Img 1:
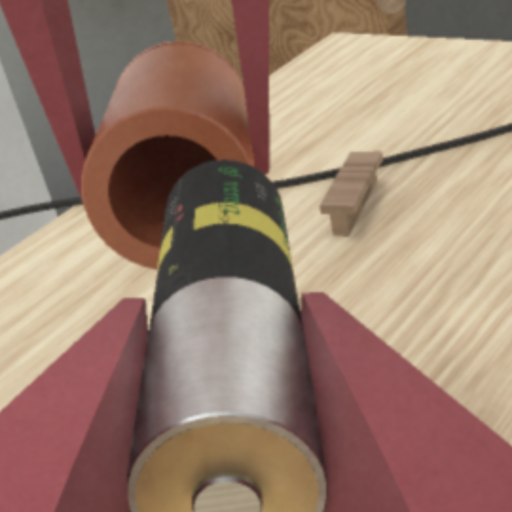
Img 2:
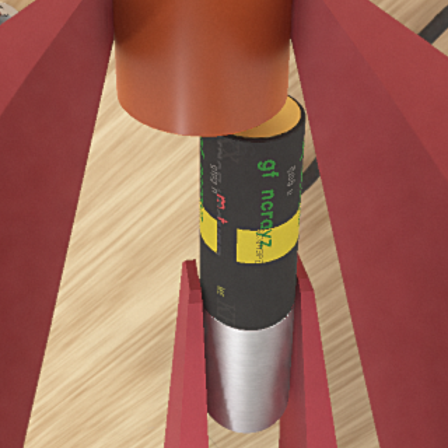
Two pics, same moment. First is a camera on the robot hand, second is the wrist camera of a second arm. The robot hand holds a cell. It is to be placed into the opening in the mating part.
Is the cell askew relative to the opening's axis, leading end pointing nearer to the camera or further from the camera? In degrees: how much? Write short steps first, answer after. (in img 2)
Leading end at (252,110)
50 mm back along its center line: (245,332)
If it were straight, that would be at (245,332)
The difference has a component of 0.0 px nearer to the camera
At about 4.38 px/mm, that's 0.0 / 4.38 = 0.0 mm
Its back end leans asin(0.0 / 50) = 0° that way
=> 0°
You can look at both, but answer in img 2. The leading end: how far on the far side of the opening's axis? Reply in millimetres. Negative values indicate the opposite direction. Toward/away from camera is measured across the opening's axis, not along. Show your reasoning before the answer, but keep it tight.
Img 2: leading end at (252,110), opening at (202,89)
Img 1: leading end at (225,214), opening at (168,193)
Let g be the gap along the axis, d the offset away from img 2's camera, and s the offset to the right in img 2
s ≈ 8.6 mm
In img 2 it looks 3.4 mm out along the axis: 0.87 g - 0.49 d + 0.02 s = 3.4
In img 1 it looks 1.8 mm out along the axis: 0.37 g + 0.87 d - 0.33 s = 1.8
Solving: g = 5.4 mm, d = 3.0 mm
=> 3.0
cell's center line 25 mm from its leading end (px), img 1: (225,289)
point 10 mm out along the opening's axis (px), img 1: (165,218)
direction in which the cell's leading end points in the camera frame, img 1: [-0.01, -0.49, 0.87]
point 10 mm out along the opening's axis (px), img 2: (202,141)
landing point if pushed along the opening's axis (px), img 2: (253,82)
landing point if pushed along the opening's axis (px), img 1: (224,201)
